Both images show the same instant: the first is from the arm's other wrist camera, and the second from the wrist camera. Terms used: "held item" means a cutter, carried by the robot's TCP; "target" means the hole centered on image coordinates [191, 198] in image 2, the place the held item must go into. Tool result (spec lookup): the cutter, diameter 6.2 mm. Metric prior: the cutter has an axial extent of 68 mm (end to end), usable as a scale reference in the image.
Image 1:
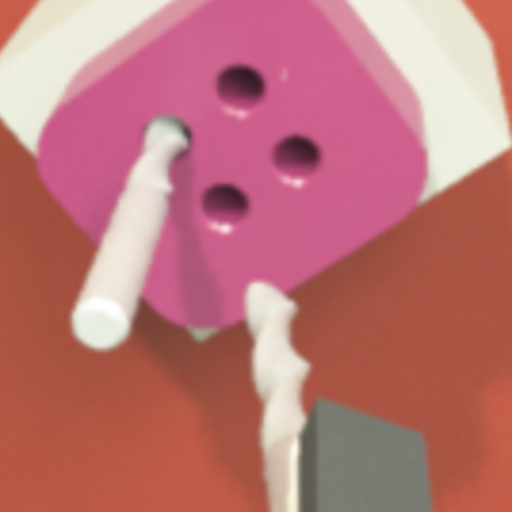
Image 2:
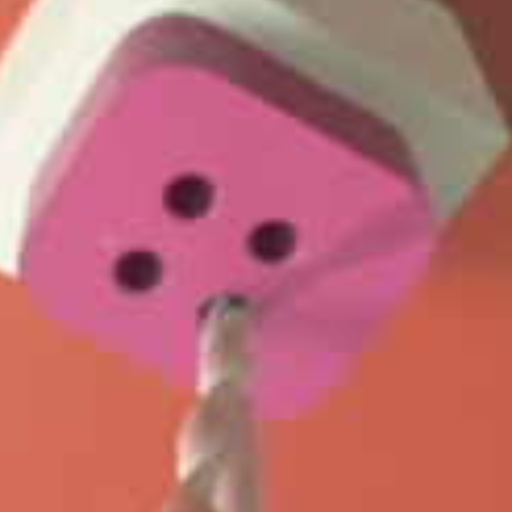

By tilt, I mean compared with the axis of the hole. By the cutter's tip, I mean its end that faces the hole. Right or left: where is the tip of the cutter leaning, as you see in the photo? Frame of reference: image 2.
right
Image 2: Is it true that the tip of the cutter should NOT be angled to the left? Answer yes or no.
no
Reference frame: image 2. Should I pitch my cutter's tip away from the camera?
No.
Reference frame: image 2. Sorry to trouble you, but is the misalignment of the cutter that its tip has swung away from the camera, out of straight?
Yes
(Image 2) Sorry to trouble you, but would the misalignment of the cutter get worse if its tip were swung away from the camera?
Yes
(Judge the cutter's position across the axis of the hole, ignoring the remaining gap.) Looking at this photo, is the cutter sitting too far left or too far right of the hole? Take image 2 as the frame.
It's sitting too far right.
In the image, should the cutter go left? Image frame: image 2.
Yes
